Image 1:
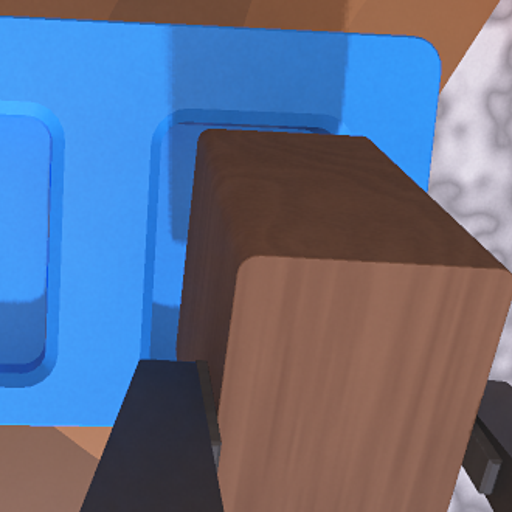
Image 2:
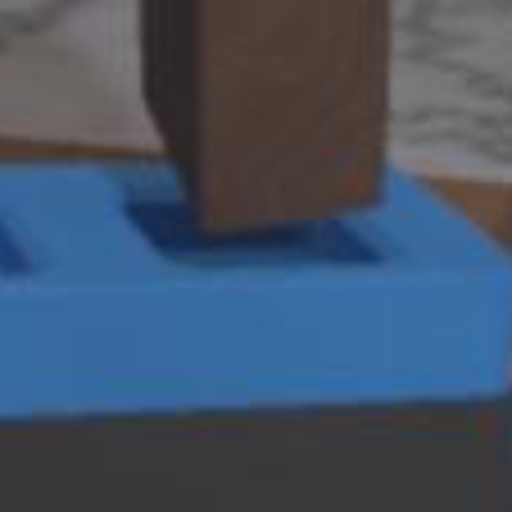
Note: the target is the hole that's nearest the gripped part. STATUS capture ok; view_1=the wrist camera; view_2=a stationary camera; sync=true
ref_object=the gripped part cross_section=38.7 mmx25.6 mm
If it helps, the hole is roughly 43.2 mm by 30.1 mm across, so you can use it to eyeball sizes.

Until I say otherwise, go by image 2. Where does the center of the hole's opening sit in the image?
(253, 222)
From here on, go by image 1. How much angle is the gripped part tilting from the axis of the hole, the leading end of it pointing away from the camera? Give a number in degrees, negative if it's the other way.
1.2
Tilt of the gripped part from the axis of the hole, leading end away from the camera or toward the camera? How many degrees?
1.2 degrees away
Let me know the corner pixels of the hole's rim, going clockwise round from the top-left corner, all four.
(164, 120), (345, 127), (321, 382), (150, 378)
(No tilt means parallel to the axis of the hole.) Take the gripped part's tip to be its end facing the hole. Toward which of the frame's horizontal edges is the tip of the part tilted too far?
Toward the top edge
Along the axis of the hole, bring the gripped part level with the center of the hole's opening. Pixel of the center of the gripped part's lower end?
(250, 249)
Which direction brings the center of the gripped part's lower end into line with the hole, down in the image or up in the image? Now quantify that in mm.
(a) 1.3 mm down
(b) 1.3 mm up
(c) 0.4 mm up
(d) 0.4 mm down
a
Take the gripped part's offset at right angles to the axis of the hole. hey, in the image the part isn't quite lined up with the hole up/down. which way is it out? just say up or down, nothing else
up
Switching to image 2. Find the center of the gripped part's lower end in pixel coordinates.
(259, 148)
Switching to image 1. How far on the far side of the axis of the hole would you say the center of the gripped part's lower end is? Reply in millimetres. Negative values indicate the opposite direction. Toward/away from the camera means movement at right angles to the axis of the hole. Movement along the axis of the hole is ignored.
0.4
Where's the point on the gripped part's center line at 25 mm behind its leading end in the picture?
(296, 327)
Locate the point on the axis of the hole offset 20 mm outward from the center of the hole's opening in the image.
(282, 270)
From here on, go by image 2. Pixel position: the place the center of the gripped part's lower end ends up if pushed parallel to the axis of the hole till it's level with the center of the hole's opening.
(256, 220)
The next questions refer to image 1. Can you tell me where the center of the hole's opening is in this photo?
(245, 256)
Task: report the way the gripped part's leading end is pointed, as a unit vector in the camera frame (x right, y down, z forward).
[0.06, -0.45, 0.89]
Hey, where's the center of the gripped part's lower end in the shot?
(267, 255)
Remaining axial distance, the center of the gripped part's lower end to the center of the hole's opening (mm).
9.7 mm
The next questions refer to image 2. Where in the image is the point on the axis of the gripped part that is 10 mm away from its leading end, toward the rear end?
(260, 79)
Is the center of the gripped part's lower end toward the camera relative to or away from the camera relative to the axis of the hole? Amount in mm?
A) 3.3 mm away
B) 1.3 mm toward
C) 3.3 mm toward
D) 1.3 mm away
D
